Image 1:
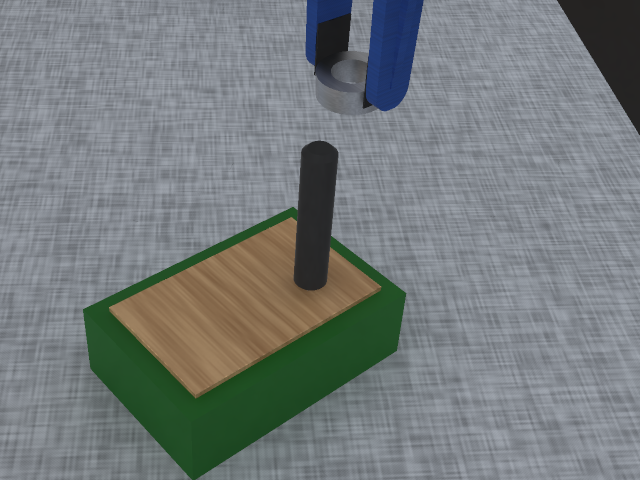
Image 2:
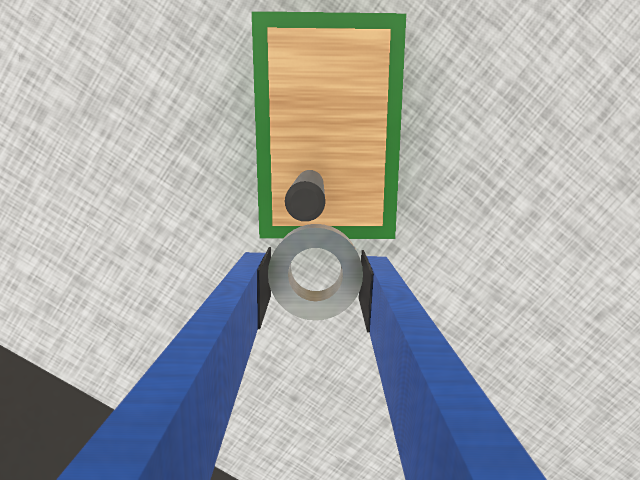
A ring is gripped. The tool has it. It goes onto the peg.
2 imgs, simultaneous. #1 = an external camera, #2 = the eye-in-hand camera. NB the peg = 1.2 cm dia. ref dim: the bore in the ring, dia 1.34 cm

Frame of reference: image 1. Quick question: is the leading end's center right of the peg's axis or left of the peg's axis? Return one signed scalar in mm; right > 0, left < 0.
8.5
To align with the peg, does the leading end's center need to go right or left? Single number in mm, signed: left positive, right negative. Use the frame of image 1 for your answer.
8.5
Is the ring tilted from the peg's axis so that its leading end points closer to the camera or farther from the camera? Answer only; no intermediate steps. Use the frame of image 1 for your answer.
farther
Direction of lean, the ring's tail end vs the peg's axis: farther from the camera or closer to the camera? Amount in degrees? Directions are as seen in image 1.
4 degrees closer
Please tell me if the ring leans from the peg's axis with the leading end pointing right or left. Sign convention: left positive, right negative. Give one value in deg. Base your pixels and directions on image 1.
-3
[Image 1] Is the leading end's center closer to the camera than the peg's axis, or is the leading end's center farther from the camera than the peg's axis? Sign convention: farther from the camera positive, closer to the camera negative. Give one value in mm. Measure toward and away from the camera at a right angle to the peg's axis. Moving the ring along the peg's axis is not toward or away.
13.2
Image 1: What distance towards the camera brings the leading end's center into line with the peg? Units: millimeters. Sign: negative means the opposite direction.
13.2
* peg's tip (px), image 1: [320, 147]
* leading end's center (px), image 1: [351, 94]
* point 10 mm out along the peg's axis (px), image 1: [322, 121]
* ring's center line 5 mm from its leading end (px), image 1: [351, 81]
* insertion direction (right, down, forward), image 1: [-0.06, 0.76, 0.64]
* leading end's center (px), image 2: [316, 266]
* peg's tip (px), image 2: [304, 202]
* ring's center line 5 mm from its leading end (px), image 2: [315, 271]
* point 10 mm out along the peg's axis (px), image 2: [303, 208]
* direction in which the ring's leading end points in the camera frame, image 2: [-0.01, -0.14, 0.99]
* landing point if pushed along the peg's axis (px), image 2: [316, 253]
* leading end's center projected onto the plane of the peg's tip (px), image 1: [348, 127]
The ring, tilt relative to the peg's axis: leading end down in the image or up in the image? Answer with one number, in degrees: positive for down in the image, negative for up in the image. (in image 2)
5
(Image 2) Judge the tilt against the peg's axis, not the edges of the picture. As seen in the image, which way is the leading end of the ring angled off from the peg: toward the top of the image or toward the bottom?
bottom
